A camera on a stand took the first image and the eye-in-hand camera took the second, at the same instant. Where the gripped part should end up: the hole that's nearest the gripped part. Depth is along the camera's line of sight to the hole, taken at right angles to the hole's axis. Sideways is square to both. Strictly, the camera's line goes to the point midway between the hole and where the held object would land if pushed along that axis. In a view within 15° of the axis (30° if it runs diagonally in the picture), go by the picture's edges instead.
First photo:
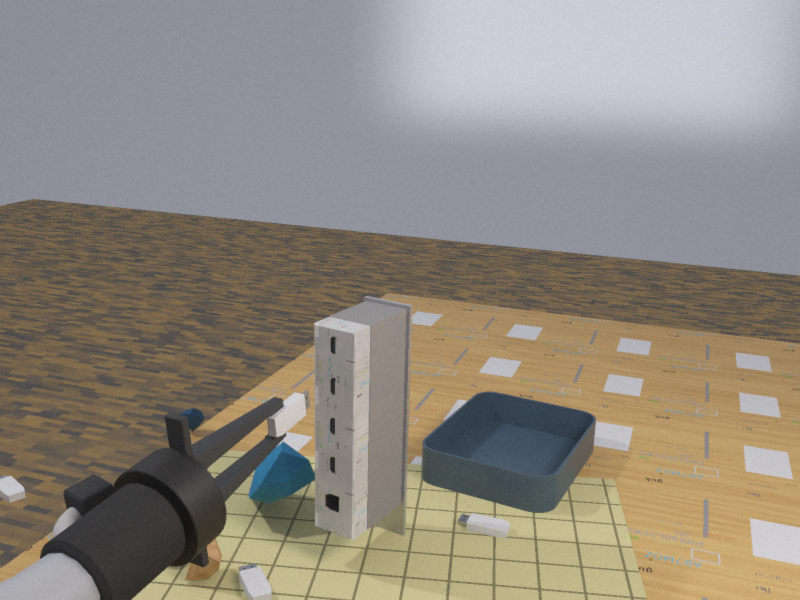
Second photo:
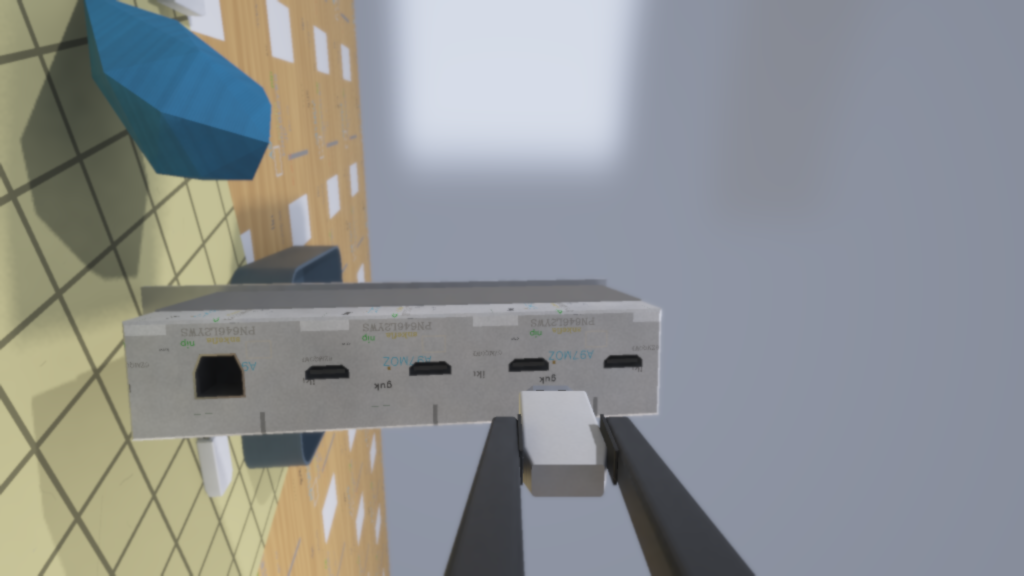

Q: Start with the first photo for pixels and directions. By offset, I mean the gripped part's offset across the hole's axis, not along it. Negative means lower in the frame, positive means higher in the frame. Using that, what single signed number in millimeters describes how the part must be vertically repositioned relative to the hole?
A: -0.8 mm
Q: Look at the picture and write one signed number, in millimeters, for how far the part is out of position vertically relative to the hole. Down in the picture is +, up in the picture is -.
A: -0.8 mm
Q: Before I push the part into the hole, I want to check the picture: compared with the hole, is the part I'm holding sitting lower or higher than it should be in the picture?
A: higher
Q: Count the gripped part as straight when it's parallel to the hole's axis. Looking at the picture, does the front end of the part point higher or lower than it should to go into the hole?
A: higher
